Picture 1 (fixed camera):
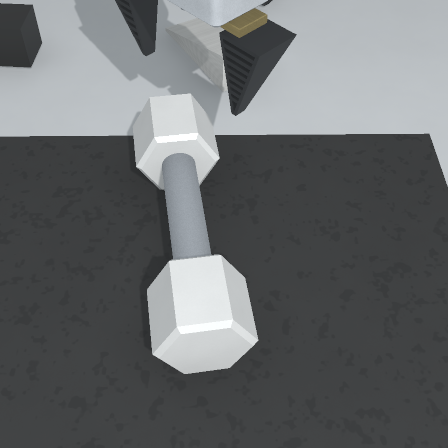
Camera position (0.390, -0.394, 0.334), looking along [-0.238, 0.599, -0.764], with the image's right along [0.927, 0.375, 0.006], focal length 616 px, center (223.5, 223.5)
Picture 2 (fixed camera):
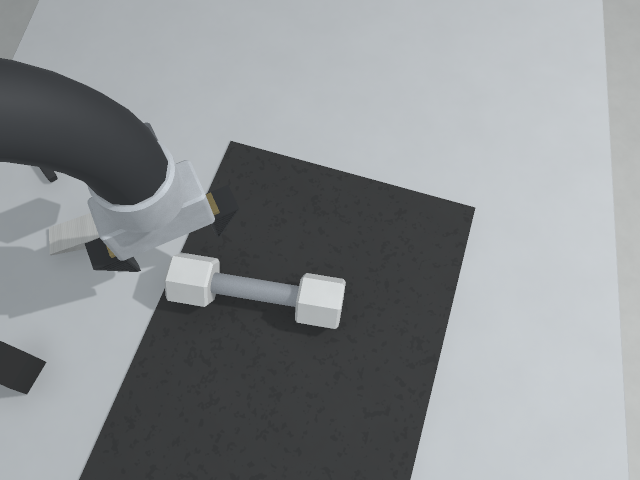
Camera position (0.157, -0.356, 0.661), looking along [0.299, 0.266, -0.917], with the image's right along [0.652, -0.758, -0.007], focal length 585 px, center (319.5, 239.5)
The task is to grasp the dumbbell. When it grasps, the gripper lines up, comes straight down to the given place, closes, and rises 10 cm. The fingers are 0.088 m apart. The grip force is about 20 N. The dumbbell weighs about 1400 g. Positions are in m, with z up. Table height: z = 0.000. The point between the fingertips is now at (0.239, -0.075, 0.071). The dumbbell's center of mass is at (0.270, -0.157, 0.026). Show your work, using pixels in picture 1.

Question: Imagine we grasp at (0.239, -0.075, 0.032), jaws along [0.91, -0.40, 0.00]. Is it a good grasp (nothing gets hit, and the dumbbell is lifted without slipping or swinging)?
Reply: Open fingertips: (154, 97) and (234, 153)
Their height above the table: 0.032 m
Way in: clear.
The fingers overlap it by 0.020 m from their tips.
They meet a corner or a slope.
That's too steep for friction to hold.
Answer: No.
